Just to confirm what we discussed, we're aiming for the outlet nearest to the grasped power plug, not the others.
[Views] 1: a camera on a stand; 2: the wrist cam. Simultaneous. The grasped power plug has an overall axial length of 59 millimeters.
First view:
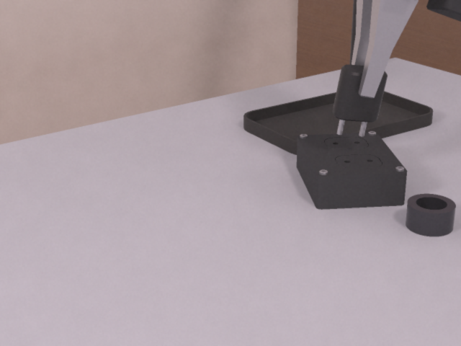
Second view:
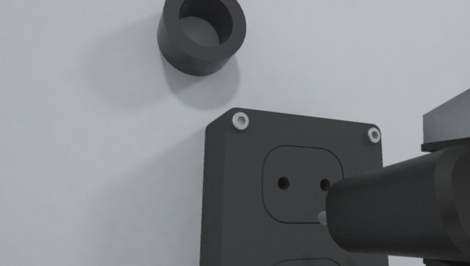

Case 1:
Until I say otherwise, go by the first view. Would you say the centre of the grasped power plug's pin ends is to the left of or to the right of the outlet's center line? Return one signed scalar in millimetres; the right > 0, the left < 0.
-8
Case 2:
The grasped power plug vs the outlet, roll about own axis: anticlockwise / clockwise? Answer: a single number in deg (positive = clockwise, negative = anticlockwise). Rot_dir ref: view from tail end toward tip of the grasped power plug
0.3
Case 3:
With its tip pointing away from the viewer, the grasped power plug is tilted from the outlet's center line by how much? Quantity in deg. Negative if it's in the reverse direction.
4.9
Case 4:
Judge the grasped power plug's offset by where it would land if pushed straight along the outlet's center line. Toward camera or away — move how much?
10 mm toward the camera.
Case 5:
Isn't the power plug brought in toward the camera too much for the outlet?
No
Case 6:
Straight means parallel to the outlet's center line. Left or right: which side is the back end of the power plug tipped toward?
Right
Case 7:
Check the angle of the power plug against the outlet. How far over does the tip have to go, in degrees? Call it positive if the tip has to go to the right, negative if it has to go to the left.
+8.5°
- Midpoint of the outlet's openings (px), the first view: [358, 161]
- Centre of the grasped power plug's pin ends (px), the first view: [350, 135]
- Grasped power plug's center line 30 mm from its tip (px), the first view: [357, 102]
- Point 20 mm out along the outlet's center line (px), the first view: [360, 138]
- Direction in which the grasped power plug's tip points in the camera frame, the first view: [-0.13, 0.87, 0.48]
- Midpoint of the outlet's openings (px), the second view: [305, 184]
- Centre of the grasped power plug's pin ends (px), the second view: [348, 218]
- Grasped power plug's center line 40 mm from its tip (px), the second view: [445, 209]
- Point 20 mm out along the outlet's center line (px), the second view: [336, 183]
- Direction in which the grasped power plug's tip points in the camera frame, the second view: [-0.23, 0.29, 0.93]
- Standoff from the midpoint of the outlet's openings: 19 mm
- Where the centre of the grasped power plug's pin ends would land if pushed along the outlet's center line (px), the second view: [316, 214]
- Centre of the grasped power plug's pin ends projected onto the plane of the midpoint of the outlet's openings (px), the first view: [349, 156]
